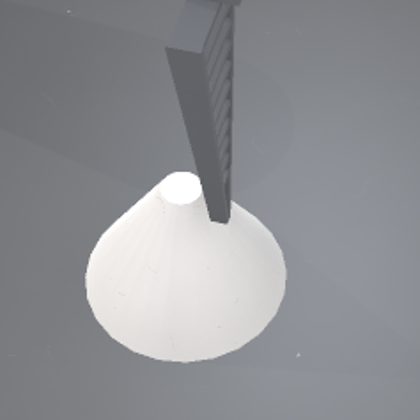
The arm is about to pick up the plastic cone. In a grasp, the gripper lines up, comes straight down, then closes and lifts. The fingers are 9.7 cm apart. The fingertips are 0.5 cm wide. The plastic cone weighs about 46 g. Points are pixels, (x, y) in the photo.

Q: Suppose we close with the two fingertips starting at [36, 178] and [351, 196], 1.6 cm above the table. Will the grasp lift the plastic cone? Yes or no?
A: No
